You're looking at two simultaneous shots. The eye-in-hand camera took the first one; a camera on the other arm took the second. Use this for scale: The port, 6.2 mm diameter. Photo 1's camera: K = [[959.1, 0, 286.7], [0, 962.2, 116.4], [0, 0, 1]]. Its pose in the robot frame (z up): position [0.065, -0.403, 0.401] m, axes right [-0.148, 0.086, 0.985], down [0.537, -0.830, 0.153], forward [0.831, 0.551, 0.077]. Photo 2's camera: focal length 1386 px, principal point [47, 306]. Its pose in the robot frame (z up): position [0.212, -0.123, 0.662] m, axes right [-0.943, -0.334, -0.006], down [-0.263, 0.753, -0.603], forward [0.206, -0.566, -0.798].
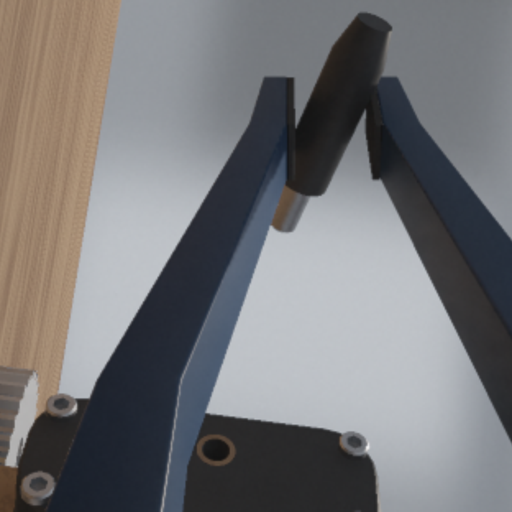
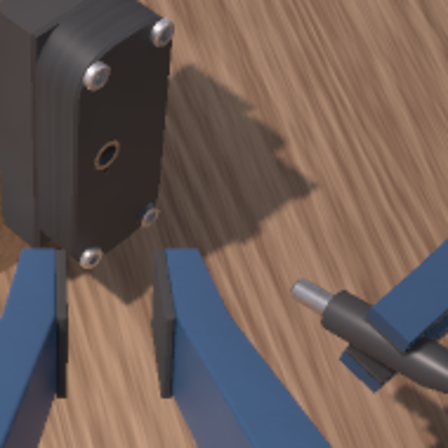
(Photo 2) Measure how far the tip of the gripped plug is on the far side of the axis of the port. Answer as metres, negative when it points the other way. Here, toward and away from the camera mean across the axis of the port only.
-0.0030
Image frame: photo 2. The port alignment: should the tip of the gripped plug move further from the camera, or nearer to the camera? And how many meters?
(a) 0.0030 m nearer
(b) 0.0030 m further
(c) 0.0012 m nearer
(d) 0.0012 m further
b
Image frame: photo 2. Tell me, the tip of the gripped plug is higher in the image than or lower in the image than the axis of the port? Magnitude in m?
Higher, 0.0024 m
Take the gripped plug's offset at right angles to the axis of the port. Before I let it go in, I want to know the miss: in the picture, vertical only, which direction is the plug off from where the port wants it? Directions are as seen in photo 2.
Up
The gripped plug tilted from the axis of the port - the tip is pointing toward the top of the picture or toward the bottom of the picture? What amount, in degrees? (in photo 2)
Down, 6°
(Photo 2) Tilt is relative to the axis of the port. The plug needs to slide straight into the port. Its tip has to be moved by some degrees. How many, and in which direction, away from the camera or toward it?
9 degrees, toward the camera.
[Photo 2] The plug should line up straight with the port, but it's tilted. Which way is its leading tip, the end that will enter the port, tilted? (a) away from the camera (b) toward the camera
a
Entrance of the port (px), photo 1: [215, 449]
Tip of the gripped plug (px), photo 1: [280, 226]
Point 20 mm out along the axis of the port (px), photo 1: [229, 382]
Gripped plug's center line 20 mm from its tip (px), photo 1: [320, 139]
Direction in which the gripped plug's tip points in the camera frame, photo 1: [-0.36, 0.81, 0.46]
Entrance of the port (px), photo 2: [107, 155]
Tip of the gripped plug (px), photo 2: [296, 287]
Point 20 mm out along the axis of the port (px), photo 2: [165, 199]
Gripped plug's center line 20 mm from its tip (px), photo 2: [368, 328]
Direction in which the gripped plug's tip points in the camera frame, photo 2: [-0.67, -0.46, 0.59]
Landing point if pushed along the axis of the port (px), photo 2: [108, 143]
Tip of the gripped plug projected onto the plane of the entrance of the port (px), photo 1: [233, 453]
